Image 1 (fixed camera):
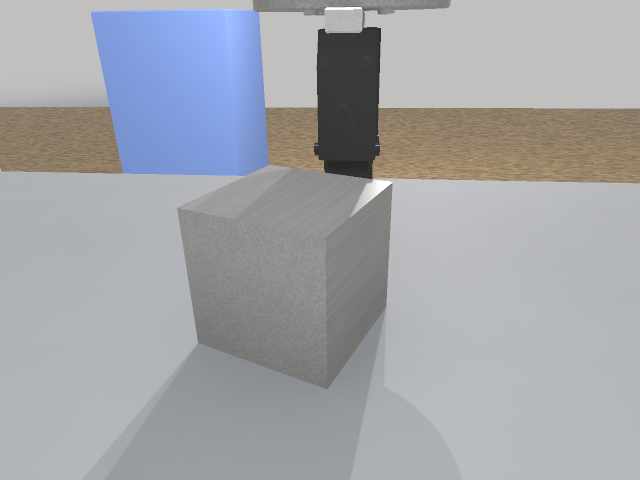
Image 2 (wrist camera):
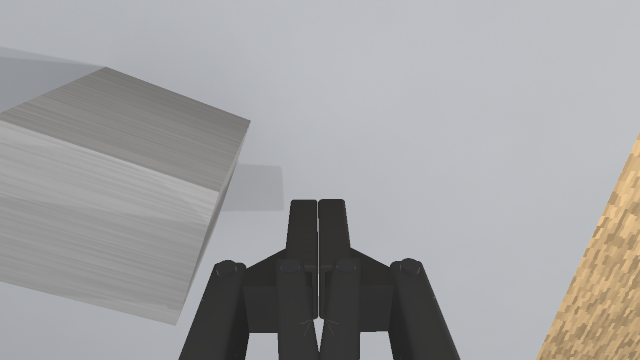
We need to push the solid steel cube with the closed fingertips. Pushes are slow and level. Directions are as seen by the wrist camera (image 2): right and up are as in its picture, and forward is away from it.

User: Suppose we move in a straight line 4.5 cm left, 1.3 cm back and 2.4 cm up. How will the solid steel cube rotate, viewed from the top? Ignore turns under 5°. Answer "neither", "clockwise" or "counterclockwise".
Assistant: counterclockwise

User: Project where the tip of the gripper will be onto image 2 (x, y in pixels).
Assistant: (162, 147)

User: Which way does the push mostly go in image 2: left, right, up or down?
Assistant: left

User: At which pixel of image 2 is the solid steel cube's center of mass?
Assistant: (139, 189)

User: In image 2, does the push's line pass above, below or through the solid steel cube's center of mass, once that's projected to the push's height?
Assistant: Above it
